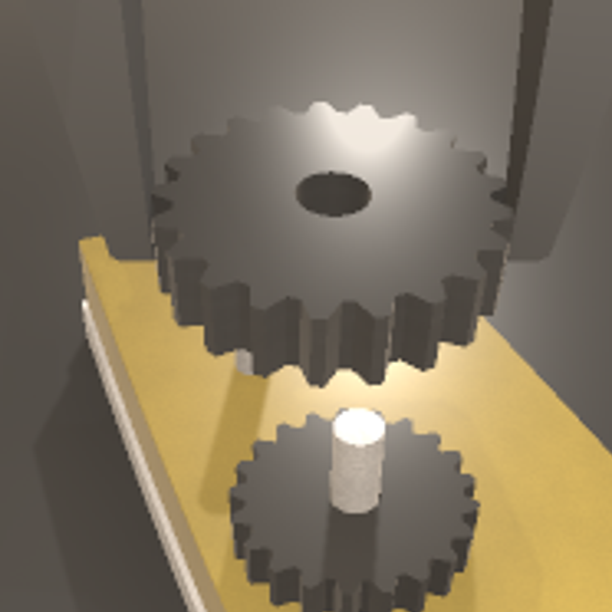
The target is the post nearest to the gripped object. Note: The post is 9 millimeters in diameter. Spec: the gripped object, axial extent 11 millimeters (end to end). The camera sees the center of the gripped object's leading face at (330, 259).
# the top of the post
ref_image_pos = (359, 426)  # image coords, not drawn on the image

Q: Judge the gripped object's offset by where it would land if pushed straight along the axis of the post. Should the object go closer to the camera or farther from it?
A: Farther
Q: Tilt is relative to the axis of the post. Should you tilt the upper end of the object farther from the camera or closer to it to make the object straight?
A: farther
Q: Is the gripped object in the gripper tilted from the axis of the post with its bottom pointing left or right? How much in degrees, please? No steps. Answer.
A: Left, 1°
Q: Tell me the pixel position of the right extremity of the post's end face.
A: (385, 428)
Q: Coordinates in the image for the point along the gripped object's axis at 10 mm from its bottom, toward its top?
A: (333, 199)
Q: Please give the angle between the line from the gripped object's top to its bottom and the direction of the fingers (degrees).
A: 3°
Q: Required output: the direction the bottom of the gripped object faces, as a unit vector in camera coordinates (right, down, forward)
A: [-0.01, 0.81, 0.58]
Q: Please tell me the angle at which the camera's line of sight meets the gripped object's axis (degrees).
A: 50°
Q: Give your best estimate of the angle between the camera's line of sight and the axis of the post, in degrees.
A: 46°
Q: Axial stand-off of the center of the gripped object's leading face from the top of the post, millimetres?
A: 42.5 mm
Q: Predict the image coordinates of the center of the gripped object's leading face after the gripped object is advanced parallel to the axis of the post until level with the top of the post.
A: (324, 475)
